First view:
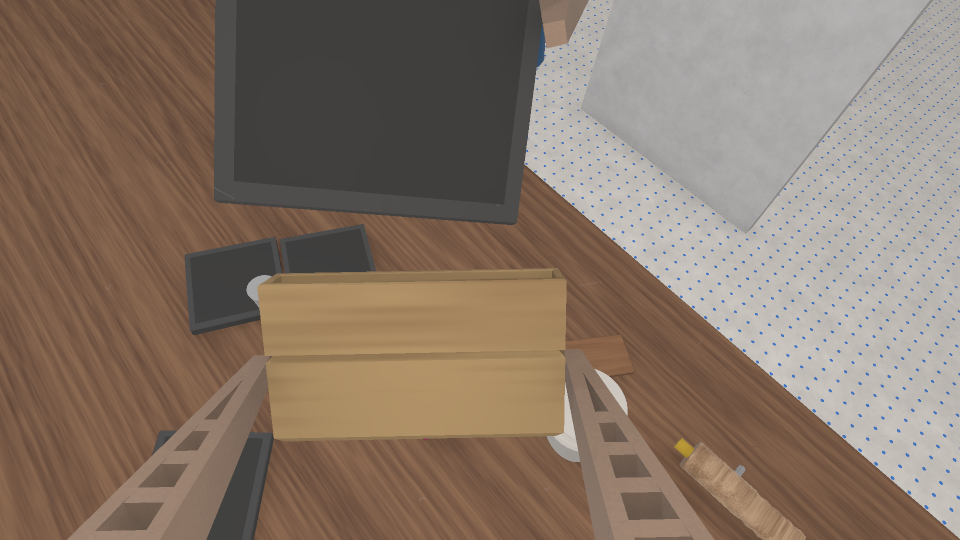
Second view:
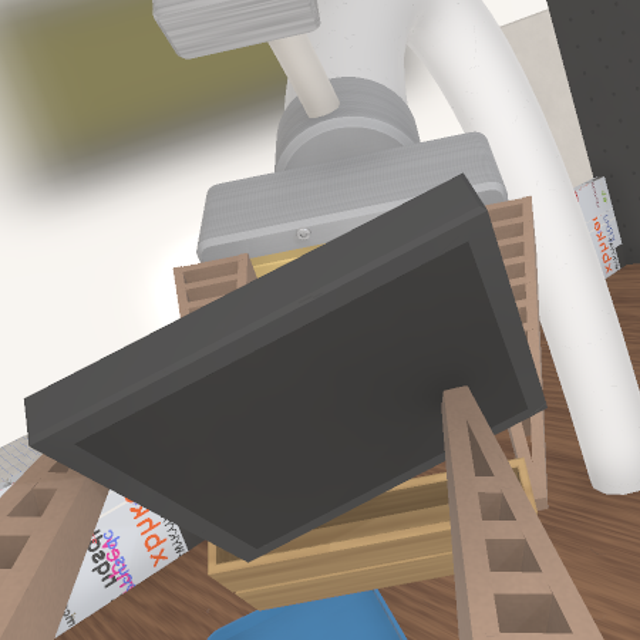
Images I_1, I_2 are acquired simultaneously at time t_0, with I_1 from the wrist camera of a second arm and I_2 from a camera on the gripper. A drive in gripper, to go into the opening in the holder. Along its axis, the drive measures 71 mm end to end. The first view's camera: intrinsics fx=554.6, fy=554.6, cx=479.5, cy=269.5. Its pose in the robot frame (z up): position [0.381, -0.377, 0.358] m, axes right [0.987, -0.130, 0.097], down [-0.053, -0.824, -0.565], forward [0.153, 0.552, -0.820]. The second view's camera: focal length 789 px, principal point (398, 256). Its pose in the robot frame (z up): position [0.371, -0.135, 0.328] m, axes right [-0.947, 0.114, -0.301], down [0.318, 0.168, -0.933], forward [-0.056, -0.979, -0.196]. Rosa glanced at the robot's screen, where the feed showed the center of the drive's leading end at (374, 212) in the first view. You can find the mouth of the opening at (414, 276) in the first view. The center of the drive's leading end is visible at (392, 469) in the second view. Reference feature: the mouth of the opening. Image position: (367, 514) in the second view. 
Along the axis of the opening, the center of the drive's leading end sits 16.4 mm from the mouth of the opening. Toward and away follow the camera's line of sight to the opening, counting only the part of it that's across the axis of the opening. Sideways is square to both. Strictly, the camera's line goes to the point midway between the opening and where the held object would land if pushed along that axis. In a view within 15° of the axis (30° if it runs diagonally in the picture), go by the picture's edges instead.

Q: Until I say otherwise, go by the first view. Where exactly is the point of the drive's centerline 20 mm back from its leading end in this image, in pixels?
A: (381, 126)
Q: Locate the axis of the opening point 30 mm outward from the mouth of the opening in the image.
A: (409, 153)
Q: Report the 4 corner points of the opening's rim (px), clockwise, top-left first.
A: (268, 283), (280, 274), (552, 269), (557, 277)
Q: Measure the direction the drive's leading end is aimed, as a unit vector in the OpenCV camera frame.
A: [-0.11, 0.97, 0.22]
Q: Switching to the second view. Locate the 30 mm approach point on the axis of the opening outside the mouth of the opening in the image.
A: (340, 468)
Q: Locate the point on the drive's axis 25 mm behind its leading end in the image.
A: (355, 426)
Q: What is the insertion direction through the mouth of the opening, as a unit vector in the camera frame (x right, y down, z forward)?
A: [0.14, 0.57, 0.81]
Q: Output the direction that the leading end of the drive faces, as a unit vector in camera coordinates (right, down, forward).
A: [0.27, 0.53, 0.80]
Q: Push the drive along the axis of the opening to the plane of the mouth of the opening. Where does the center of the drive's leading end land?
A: (403, 494)
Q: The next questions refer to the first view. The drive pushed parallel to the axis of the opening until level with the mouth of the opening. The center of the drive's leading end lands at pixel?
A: (378, 279)
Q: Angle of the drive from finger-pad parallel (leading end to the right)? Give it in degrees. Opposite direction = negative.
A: -17
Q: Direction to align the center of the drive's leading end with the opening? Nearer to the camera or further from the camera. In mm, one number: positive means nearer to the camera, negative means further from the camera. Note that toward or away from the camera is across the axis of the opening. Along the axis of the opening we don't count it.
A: -1.6
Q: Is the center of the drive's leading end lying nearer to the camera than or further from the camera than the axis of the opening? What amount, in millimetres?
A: 1.6 mm nearer
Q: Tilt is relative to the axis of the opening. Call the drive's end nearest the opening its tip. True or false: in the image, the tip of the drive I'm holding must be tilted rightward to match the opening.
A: True
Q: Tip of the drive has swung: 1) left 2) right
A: 1
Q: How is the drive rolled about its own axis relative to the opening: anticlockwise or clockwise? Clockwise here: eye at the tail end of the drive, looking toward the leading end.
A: Anticlockwise
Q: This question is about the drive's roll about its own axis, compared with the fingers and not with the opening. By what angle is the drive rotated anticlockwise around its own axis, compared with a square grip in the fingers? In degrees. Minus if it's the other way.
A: +23
